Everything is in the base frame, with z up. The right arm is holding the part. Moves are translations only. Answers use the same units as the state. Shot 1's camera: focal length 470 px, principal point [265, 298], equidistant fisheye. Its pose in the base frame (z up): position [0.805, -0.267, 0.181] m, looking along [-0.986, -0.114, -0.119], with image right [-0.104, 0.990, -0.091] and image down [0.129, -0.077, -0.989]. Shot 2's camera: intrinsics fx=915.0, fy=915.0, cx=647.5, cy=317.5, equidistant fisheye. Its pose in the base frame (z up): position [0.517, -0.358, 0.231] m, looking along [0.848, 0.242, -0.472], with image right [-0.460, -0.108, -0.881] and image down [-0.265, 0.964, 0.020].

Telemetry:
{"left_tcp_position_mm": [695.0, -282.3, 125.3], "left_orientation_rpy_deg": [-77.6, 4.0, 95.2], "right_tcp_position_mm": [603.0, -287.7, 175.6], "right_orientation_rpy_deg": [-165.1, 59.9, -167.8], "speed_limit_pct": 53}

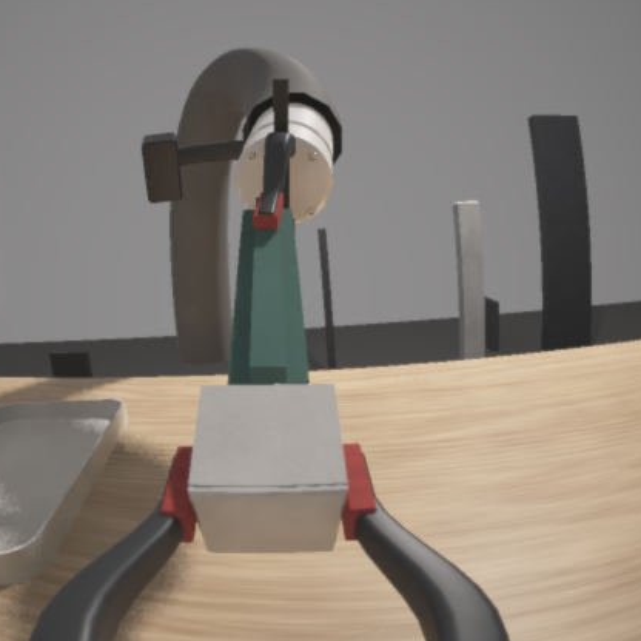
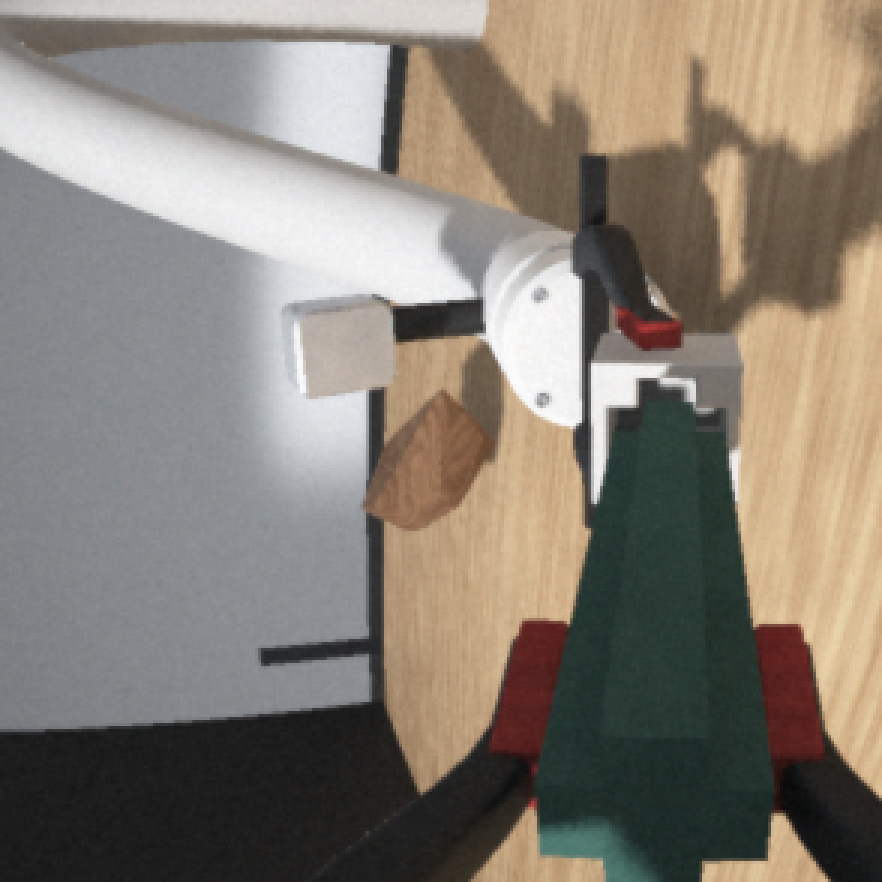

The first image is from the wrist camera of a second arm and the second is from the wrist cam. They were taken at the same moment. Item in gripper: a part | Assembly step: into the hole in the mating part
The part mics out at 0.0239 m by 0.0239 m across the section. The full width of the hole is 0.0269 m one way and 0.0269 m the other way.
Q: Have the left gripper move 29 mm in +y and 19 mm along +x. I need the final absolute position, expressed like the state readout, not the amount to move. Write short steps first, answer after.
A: Now at [695.0, -282.3, 125.3]
Move by [19.0, 29.0, 0.0]
x: 695.0 + 19.0 = 714.0
y: -282.3 + 29.0 = -253.3
z: 125.3 + 0.0 = 125.3
So: [714.0, -253.3, 125.3]
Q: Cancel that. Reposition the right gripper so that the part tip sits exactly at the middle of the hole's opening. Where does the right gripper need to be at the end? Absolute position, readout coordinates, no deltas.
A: [613.7, -287.2, 170.4]
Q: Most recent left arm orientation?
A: [-77.6, 4.0, 95.2]
